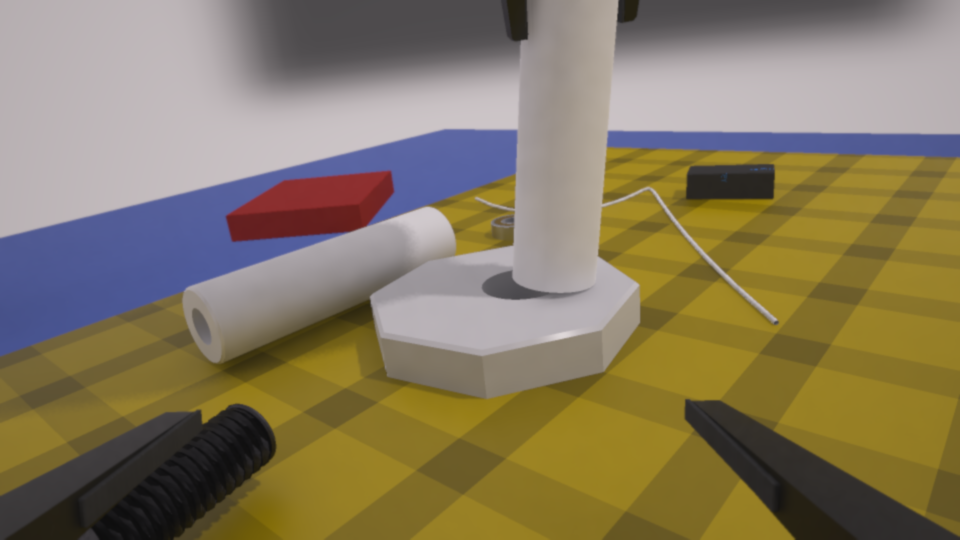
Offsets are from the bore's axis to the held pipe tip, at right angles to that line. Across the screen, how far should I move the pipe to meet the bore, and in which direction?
12.7 mm to the left
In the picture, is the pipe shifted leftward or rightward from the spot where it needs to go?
It's shifted rightward.
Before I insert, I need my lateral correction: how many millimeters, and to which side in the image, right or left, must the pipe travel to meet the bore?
12.7 mm, left
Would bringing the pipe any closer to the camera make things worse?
Yes
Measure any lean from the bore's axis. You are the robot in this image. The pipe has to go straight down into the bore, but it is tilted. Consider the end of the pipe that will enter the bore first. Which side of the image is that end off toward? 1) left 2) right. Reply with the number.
1
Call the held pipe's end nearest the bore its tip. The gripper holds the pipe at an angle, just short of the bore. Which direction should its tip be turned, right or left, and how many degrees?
Right, 7 degrees
